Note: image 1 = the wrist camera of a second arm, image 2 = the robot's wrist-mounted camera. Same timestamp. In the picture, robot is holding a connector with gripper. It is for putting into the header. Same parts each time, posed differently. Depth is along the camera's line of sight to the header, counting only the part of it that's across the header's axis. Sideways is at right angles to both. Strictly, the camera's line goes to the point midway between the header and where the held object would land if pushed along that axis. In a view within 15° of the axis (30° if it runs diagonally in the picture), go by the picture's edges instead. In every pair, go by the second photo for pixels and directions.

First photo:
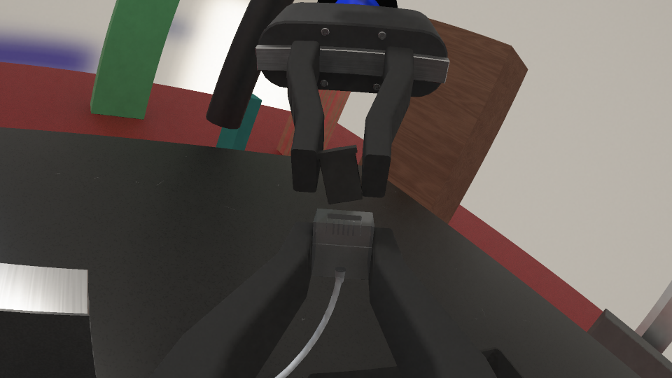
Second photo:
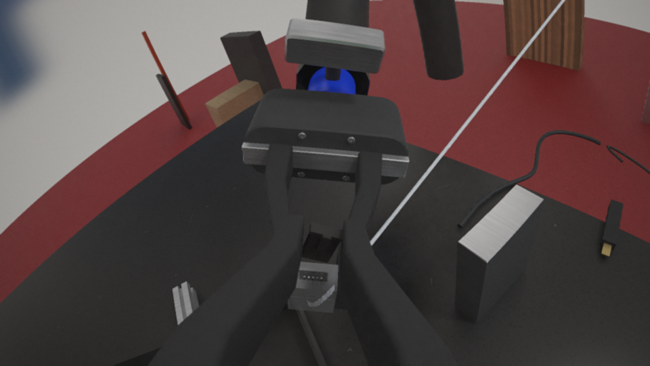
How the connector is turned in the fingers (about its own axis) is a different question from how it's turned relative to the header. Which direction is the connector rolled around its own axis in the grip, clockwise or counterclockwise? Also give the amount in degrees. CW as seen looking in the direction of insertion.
Counterclockwise, 0.1°

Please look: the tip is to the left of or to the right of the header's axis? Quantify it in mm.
0 mm

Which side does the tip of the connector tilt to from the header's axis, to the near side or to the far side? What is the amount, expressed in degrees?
Near side, 0.6°

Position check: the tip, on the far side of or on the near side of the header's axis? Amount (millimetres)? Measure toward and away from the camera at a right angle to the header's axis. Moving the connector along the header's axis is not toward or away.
Far side, 5 mm

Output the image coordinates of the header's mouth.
(313, 275)

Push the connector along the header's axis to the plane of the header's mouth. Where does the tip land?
(313, 266)

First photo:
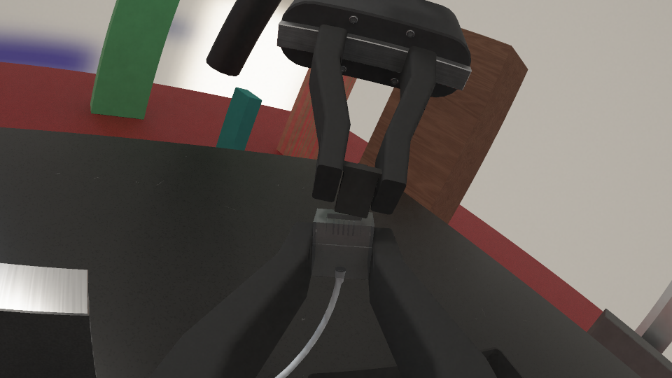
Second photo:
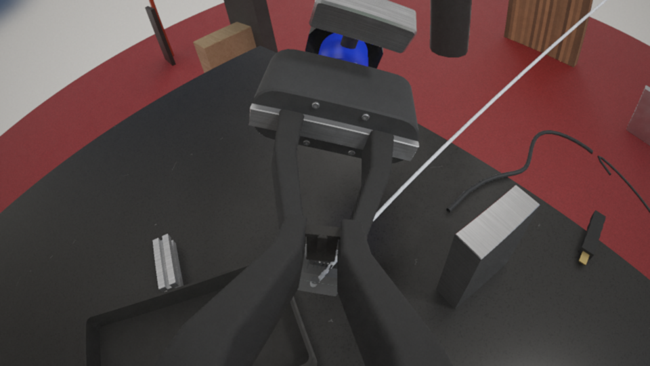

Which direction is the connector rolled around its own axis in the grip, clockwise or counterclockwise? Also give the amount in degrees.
0.0°

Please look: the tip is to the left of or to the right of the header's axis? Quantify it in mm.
Left, 2 mm

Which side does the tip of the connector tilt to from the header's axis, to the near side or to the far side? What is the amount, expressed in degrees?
Near side, 4.8°

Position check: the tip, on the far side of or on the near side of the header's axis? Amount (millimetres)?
0 mm

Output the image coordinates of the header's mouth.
(324, 261)

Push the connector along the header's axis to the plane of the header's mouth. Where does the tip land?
(319, 259)

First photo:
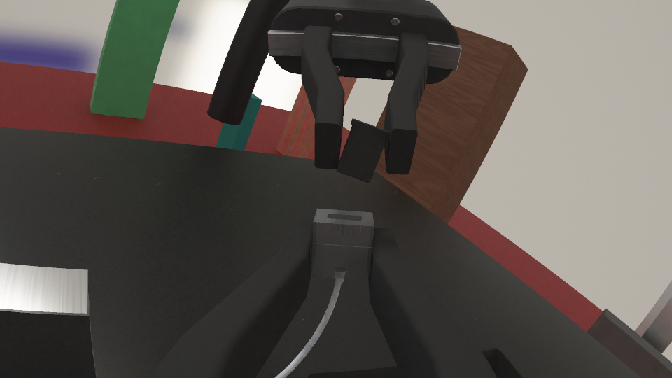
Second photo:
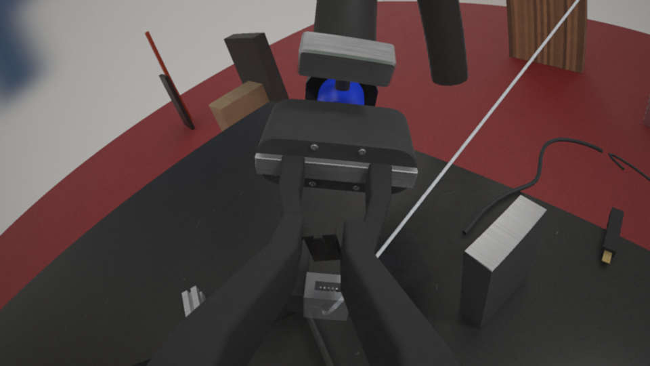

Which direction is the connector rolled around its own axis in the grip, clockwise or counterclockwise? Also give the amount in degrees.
Counterclockwise, 0.1°

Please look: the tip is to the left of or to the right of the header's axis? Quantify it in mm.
Left, 2 mm

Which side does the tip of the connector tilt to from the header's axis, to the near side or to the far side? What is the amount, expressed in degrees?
Far side, 1.8°

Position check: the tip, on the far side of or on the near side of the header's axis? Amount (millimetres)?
Far side, 5 mm

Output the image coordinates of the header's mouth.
(328, 286)

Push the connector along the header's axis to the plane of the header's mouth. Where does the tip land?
(325, 277)

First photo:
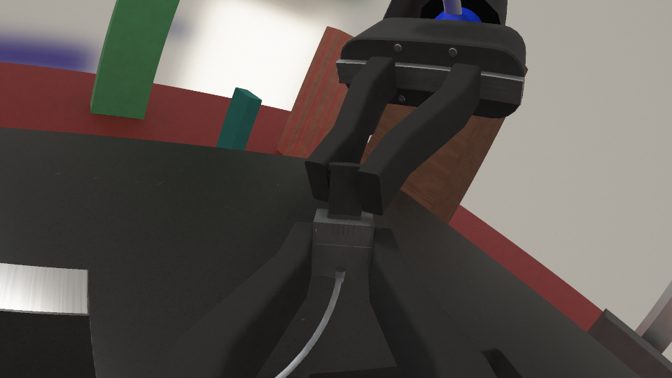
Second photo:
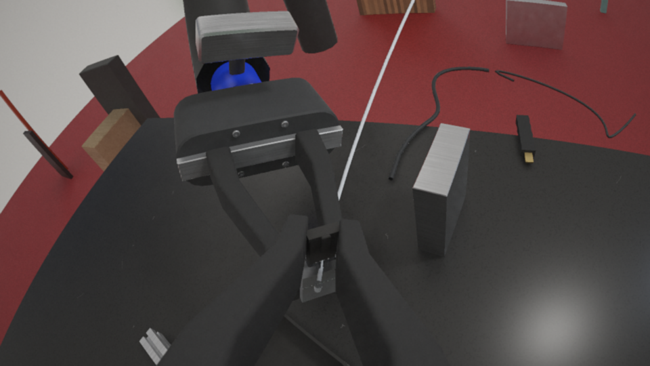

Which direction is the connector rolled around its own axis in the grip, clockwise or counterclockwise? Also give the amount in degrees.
Counterclockwise, 26.4°

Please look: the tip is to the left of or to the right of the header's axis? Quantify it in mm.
0 mm

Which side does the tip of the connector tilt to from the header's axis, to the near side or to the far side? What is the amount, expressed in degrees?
Far side, 0.4°

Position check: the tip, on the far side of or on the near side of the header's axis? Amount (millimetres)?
0 mm

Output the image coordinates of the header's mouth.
(320, 259)

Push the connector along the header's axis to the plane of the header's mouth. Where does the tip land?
(320, 259)

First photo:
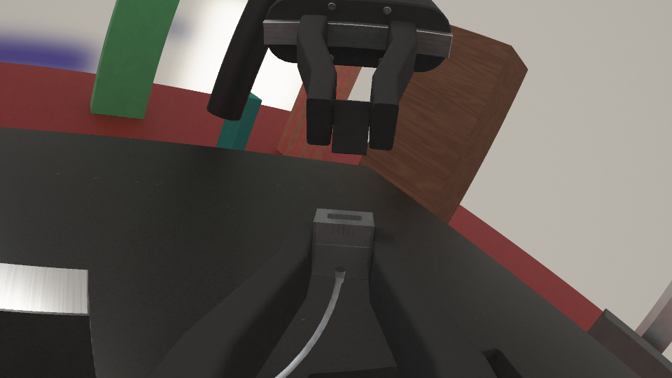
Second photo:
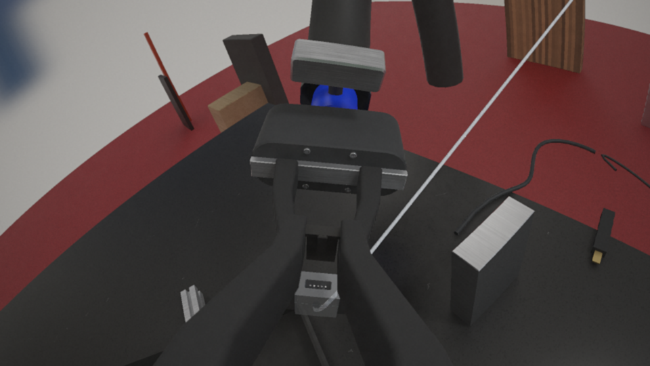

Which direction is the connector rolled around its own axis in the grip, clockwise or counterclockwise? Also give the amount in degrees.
0.0°

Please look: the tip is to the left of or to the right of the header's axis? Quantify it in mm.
0 mm

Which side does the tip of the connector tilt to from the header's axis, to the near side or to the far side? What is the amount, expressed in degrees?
0.0°

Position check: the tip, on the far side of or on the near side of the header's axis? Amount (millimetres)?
0 mm

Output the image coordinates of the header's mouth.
(318, 284)

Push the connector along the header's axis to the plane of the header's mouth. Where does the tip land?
(318, 284)

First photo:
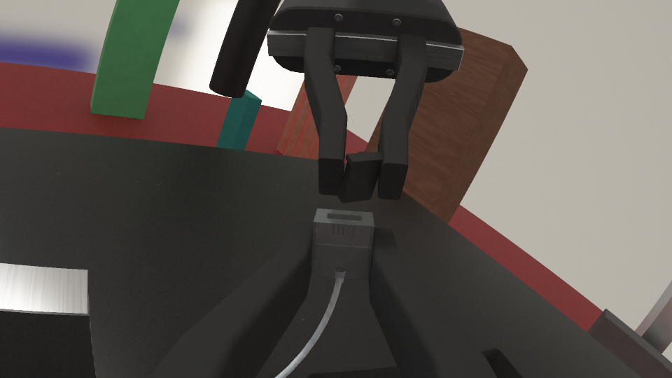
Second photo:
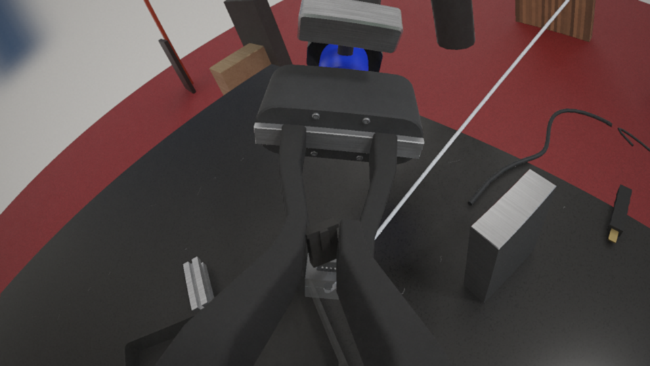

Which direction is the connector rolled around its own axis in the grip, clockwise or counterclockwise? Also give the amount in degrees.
Counterclockwise, 28.9°

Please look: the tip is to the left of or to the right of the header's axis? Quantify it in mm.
Left, 3 mm

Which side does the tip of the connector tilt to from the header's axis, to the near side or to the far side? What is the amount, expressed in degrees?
Near side, 18.4°

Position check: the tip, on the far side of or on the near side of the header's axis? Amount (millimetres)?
Near side, 1 mm

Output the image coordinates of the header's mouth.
(331, 266)

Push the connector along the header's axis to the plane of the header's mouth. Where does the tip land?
(323, 267)
